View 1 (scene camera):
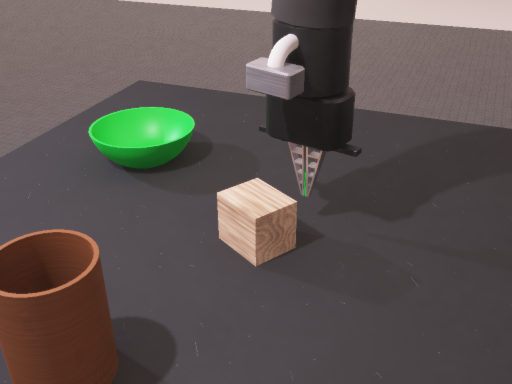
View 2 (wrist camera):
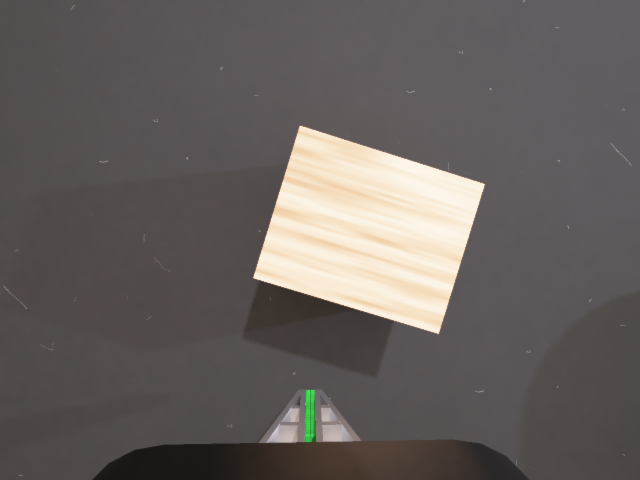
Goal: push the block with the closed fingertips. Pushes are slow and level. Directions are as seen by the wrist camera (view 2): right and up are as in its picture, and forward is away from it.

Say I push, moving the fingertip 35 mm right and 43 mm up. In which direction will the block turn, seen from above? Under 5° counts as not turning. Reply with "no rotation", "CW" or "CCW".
CCW
